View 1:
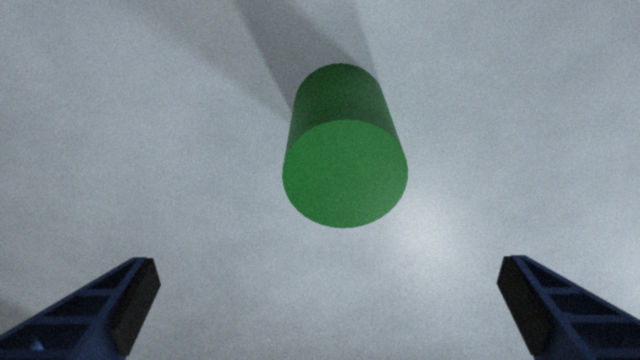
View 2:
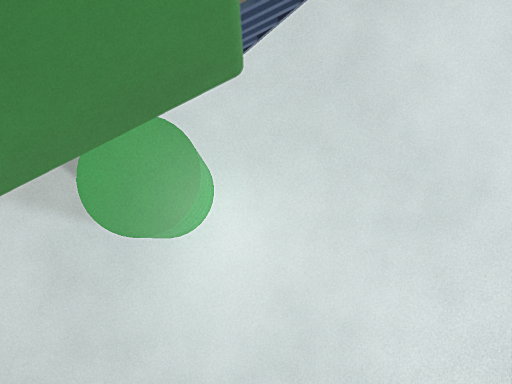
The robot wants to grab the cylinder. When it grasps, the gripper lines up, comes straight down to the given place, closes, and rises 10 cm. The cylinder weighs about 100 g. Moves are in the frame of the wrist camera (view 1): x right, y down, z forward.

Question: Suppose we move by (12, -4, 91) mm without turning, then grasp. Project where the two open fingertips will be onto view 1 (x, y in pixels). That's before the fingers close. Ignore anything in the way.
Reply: (260, 218) and (440, 217)

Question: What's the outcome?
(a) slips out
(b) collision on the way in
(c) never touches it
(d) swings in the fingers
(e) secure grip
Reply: c
